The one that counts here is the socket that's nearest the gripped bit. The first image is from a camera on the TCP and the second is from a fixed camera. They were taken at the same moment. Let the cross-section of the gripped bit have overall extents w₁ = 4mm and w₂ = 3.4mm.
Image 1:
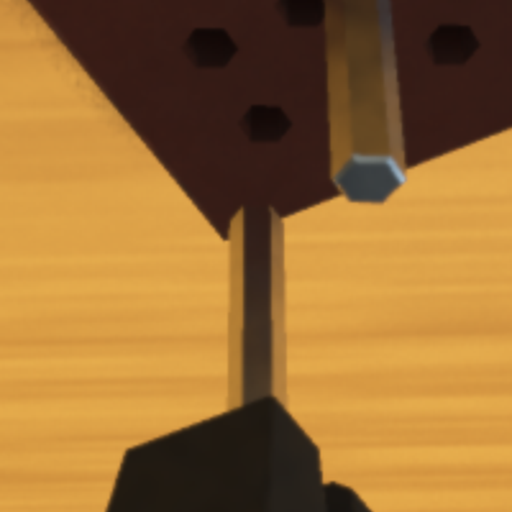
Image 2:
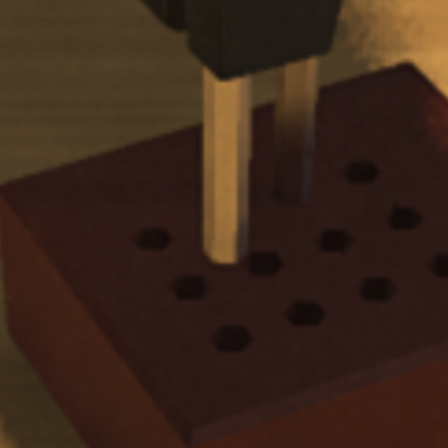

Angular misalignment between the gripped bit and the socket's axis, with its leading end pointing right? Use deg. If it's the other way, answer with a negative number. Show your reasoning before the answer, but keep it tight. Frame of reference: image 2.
Leading end at [225, 252]
10 mm back along its center line: [226, 162]
If it were straight, that would be at [225, 162]
The difference has a component of 0.9 px right
At about 11.36 px/mm, that's 0.9 / 11.36 = 0.1 mm
Its back end leans asin(0.1 / 10) = 1° that way, so its leading end points left
=> -1
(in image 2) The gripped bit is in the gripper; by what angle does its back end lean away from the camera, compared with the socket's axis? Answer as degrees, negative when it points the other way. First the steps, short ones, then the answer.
Leading end at [225, 252]
10 mm back along its center line: [226, 162]
If it were straight, that would be at [225, 162]
The difference has a component of 0.1 px away from the camera
At about 6.8 px/mm, that's 0.1 / 6.8 = 0.0 mm
Its back end leans asin(0.0 / 10) = 0° that way
=> 0
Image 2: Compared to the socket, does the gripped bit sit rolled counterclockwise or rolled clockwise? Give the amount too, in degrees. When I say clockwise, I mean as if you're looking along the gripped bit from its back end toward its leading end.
0°
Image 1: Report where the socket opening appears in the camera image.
[265, 124]
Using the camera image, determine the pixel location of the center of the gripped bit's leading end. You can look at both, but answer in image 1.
[256, 220]
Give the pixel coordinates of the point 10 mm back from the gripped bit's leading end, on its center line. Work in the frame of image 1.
[257, 321]
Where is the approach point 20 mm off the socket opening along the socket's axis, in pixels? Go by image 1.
[264, 314]
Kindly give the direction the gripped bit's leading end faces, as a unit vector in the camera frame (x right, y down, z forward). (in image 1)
[0.01, -0.72, 0.70]
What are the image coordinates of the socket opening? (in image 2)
[231, 338]
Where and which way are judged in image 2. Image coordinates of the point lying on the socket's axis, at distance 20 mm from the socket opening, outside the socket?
[232, 165]
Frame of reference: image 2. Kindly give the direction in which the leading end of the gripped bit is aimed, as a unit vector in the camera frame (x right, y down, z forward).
[0.00, 0.71, 0.71]
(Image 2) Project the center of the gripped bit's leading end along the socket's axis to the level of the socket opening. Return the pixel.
[225, 340]
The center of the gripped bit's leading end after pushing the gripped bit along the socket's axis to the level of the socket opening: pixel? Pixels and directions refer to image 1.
[257, 126]
